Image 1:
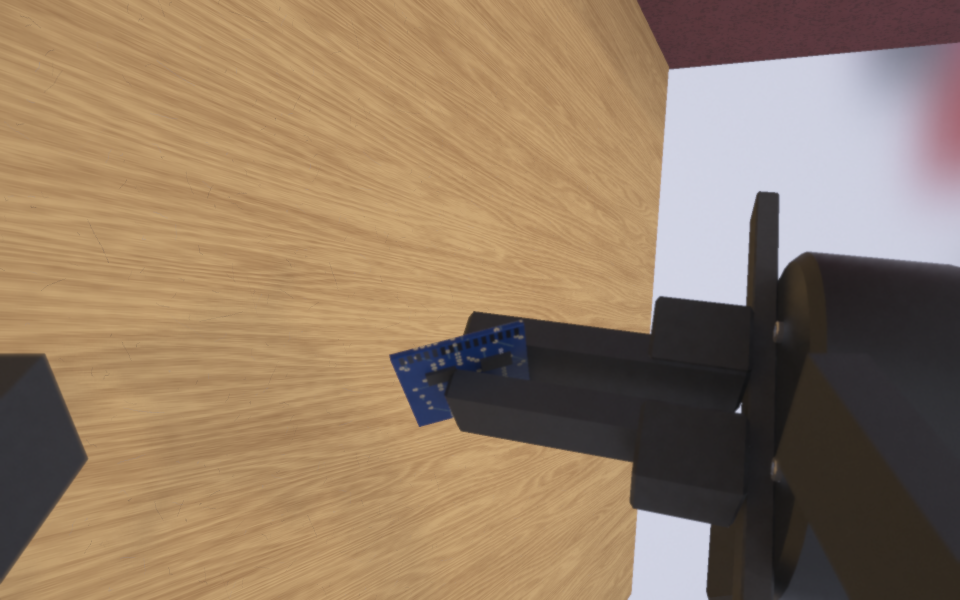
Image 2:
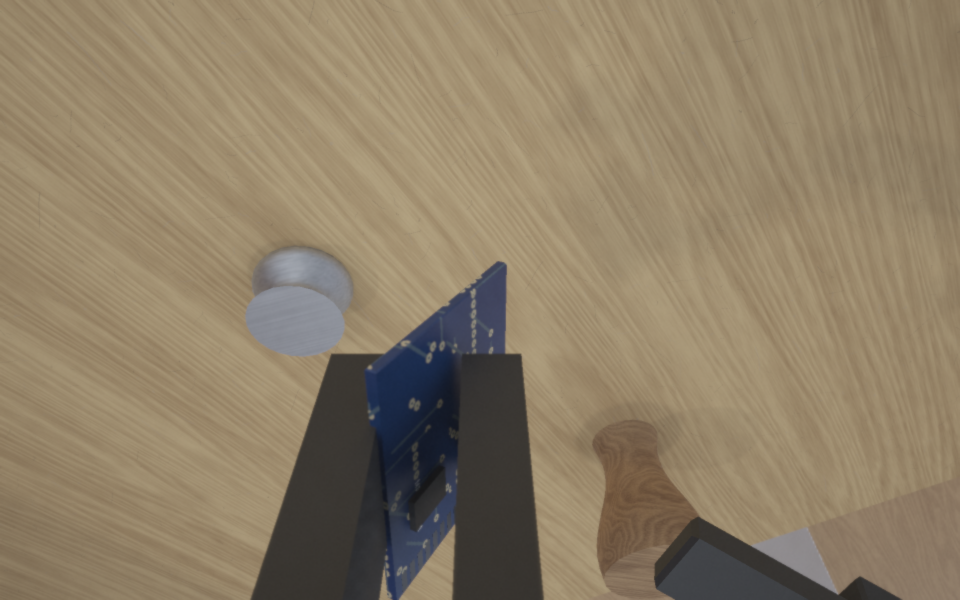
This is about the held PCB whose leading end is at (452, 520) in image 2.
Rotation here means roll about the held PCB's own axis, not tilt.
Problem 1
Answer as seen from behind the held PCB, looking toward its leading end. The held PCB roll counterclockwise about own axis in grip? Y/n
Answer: No
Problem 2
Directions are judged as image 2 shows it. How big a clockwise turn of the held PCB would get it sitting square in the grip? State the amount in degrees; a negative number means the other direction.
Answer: -28
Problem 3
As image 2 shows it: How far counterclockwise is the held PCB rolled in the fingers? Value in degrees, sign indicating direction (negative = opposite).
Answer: -28
